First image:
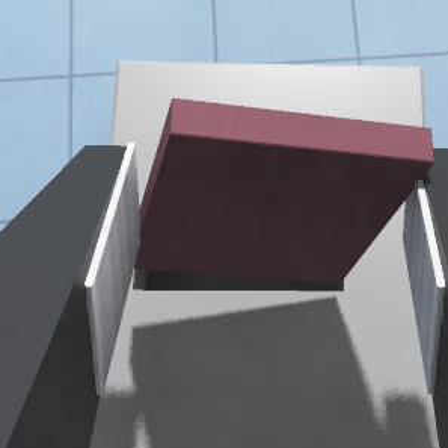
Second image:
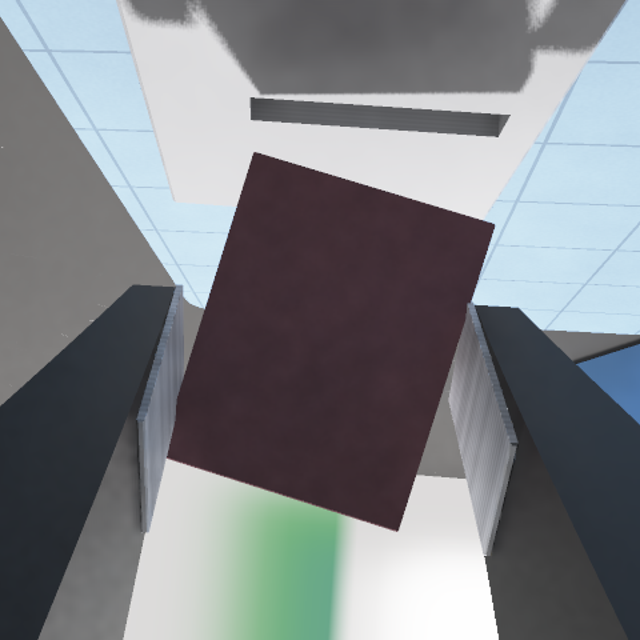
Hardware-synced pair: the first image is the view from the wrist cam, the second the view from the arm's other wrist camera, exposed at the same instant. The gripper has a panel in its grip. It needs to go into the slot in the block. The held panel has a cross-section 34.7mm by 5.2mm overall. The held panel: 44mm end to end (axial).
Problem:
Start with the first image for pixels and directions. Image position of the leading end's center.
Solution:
(237, 261)
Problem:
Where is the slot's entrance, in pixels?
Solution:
(239, 270)
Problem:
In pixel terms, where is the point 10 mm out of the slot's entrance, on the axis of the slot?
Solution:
(237, 257)
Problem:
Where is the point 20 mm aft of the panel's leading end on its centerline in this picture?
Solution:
(264, 210)
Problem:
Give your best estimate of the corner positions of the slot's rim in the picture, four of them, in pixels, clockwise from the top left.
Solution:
(135, 250), (343, 251), (344, 291), (132, 290)
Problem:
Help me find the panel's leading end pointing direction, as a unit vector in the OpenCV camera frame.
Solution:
[-0.28, 0.51, 0.81]
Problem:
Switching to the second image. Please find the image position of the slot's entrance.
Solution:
(376, 117)
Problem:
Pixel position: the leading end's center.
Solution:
(372, 191)
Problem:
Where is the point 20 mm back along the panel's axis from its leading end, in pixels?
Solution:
(329, 327)
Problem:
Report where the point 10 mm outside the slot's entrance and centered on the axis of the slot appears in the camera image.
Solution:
(372, 183)
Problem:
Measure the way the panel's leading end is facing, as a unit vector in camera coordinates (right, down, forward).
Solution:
[0.30, -0.95, -0.02]
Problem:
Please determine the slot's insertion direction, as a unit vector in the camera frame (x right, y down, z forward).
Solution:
[0.08, -0.98, 0.15]
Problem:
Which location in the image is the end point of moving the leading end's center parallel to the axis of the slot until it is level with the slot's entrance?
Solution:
(377, 114)
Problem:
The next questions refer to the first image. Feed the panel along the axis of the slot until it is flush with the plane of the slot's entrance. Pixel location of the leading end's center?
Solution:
(239, 276)
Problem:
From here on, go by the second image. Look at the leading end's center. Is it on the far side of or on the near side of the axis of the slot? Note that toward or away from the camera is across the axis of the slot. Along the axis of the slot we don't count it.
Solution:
near side
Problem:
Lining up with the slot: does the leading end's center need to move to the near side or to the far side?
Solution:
far side
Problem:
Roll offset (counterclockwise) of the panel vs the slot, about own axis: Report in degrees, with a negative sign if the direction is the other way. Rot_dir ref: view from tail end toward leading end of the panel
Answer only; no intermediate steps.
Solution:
0
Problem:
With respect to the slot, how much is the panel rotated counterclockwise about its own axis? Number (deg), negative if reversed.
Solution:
0
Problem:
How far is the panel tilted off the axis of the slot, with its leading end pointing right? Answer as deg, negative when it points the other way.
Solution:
14
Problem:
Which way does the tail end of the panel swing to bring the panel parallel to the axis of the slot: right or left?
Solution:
right
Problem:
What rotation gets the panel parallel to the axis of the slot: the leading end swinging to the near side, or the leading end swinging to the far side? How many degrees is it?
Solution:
9° to the far side
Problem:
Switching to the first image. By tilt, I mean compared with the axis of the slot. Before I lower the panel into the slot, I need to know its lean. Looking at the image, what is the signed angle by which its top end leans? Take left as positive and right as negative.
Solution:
-13°
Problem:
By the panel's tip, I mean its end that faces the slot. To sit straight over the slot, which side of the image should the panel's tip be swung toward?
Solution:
Right
